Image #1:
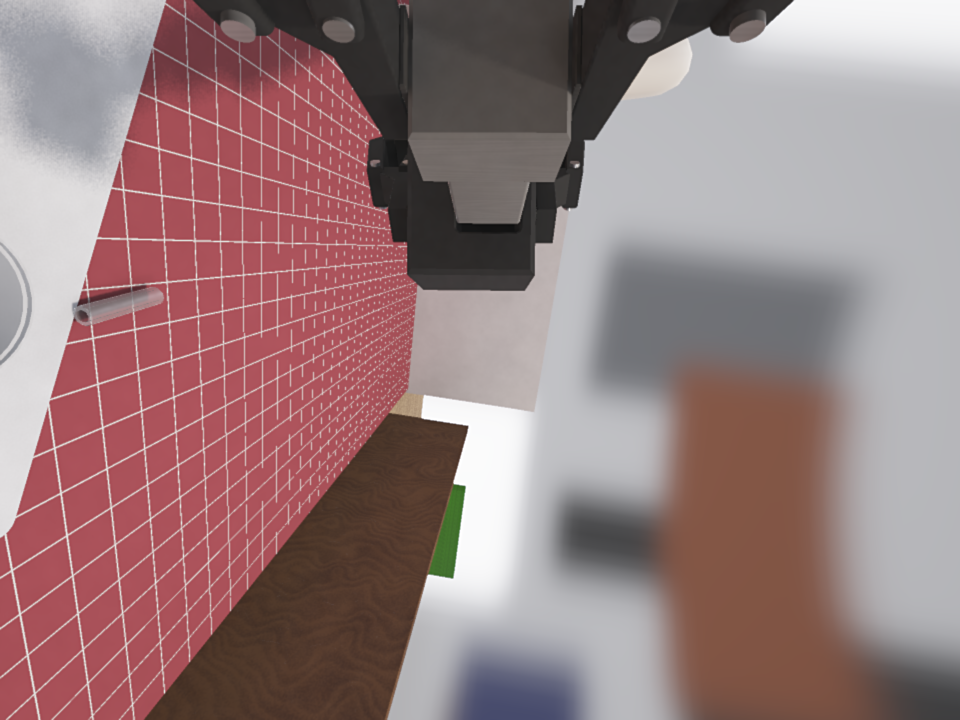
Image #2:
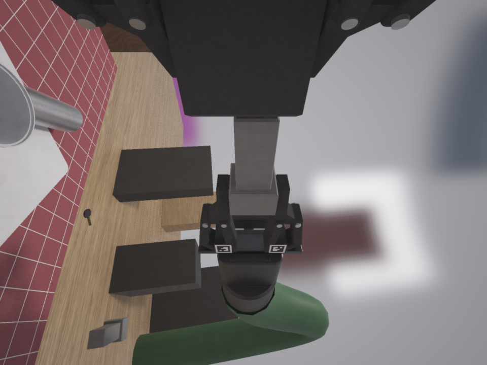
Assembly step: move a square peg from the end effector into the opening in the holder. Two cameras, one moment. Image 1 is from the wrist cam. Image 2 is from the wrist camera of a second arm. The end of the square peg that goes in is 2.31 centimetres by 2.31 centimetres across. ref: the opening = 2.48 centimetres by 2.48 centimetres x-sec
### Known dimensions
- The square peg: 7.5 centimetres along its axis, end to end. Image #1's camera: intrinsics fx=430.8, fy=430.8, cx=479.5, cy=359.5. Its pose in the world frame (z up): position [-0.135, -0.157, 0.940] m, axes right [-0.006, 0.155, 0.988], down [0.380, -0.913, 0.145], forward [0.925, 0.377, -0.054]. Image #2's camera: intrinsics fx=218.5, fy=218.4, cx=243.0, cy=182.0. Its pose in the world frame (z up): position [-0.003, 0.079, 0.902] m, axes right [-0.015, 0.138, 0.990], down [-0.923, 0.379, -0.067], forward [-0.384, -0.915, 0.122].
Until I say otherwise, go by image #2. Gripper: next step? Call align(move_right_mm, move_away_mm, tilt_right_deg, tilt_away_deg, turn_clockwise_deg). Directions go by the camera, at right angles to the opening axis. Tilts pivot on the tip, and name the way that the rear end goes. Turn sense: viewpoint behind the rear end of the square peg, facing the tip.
align(0.0, 0.0, 0, 0, 0)
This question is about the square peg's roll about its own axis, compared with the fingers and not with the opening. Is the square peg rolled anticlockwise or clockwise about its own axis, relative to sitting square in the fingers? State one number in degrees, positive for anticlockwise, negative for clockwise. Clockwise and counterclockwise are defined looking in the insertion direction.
0
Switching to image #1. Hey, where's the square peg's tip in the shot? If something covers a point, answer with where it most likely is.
[488, 192]
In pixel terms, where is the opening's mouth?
[488, 199]
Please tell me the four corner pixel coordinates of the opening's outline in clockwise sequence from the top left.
[456, 166], [521, 166], [520, 231], [455, 231]
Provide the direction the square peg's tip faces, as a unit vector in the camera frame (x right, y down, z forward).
[0.02, -0.02, 1.00]
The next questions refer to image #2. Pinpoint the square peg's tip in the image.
[256, 108]
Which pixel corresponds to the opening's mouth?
[256, 95]
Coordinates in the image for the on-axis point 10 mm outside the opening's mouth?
[255, 113]
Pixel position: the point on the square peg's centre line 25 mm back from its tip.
[254, 146]
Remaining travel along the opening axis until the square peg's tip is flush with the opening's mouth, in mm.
6.9 mm
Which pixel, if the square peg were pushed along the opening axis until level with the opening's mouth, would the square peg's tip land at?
[256, 95]
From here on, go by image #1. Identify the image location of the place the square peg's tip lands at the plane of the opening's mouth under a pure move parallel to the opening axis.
[488, 199]
